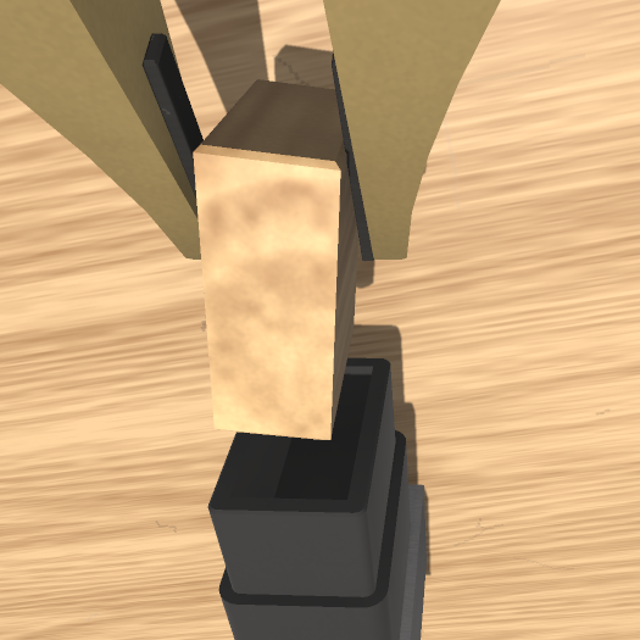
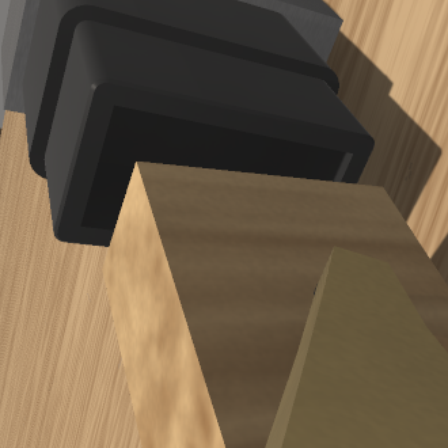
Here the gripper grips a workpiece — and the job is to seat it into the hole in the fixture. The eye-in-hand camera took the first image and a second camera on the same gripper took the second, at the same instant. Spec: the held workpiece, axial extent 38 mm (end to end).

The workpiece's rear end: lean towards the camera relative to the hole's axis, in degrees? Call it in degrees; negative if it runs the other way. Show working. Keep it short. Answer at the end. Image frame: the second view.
If it were straight, the workpiece would be seen about 39° from end-on
It's seen about 47° from end-on
Its rear end leans 47 - 39 = 8° further from the camera, so its leading end points nearer to the camera
So: -8
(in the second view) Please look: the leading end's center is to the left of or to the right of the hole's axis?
Right
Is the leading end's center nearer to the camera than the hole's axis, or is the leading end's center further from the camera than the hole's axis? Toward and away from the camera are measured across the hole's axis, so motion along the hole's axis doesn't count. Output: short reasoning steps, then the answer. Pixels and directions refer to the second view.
The second view: leading end at (246, 222), hole at (222, 188)
The first view: leading end at (292, 375), hole at (308, 425)
Let g be the gap along the axis, d the offset away from the second view's camera, and s the offset to the right in the second view
s ≈ 0.9 mm
In the second view it looks 4.8 mm out along the axis: 0.58 g + 0.81 d - 0.01 s = 4.8
In the first view it looks -1.3 mm across the axis (right is positive): 0.91 d - 0.41 s = -1.3
Solving: g = 9.7 mm, d = -1.0 mm
So: Nearer
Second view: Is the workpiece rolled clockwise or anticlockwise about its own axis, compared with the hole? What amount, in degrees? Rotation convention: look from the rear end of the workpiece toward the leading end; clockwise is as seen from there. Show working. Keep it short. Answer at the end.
Across its leading end, its midline runs from (123, 214) to (350, 229)
Matched to the hole, that would run from (124, 211) to (348, 231)
So it's rolled about 2° anticlockwise
So: Anticlockwise, 2°
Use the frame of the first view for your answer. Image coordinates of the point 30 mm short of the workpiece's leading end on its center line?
(291, 177)
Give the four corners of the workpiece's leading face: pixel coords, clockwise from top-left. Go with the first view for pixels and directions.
(264, 322), (349, 332), (326, 440), (221, 430)
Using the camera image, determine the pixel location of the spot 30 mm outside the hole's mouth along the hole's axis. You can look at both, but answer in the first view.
(280, 252)
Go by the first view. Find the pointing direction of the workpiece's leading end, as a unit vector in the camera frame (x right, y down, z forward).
[-0.13, 0.80, 0.59]
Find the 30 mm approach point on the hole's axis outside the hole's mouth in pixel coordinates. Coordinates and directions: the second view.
(299, 351)
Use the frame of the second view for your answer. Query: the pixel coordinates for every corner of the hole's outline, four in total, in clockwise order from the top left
(114, 105), (353, 153), (308, 253), (80, 226)
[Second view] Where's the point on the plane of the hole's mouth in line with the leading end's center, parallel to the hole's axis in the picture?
(226, 179)
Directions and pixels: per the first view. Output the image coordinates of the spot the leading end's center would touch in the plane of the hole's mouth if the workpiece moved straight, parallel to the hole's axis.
(300, 425)
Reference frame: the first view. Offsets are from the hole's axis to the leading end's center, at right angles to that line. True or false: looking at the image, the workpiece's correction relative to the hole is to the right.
True
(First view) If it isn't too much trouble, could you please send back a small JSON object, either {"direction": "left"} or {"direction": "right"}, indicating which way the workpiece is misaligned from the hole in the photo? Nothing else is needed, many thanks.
{"direction": "left"}
